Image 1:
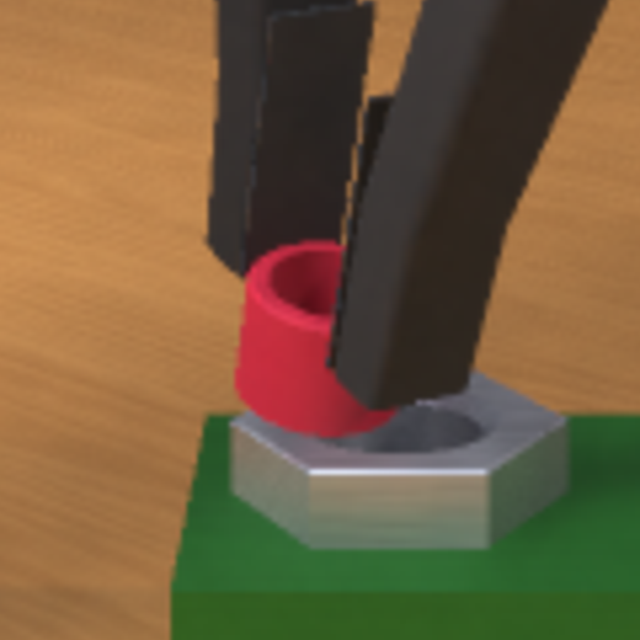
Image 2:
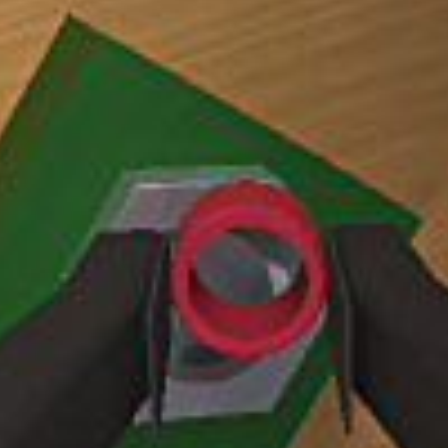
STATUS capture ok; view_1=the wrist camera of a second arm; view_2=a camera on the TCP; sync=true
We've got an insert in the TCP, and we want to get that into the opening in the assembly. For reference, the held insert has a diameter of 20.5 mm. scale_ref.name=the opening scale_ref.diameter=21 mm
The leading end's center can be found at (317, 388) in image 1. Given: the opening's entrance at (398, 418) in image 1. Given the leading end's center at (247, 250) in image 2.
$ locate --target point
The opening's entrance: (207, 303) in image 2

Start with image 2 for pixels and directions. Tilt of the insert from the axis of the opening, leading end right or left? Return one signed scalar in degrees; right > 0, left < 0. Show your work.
Leading end at (247, 250)
10 mm back along its center line: (247, 272)
If it were straight, that would be at (268, 271)
The difference has a component of 19.8 px left
At about 7.25 px/mm, that's 19.8 / 7.25 = 2.7 mm
Its tail end leans asin(2.7 / 10) = 16° that way, so its leading end points right
Final answer: 16
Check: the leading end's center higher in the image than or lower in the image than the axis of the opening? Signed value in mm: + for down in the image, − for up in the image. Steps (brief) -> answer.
Leading end at (247, 250), opening at (207, 303)
Gap along the axis ≈ 4.0 mm
Pushed straight in, it lands at (239, 243)
Its miss has a component of 57.4 px up in the image
Scale that way ≈ 6.65 px/mm
Offset = 57.4 / 6.65 = 8.6 mm
Final answer: -8.6
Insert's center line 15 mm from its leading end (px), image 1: (333, 284)
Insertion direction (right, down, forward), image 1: [0.03, 0.93, 0.36]
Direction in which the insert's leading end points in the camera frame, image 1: [-0.09, 0.81, 0.57]
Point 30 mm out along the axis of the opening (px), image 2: (269, 378)
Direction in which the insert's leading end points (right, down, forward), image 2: [-0.02, -0.36, 0.93]
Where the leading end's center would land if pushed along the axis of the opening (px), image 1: (318, 419)
